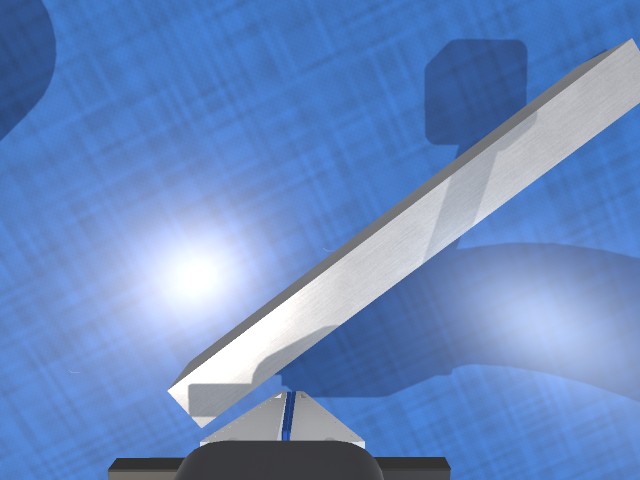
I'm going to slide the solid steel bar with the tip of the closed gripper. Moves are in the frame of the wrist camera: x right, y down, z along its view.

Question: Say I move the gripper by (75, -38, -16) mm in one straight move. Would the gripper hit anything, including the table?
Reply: No.

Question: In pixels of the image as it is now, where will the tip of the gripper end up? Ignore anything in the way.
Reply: (446, 333)

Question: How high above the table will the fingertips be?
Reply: 25 mm
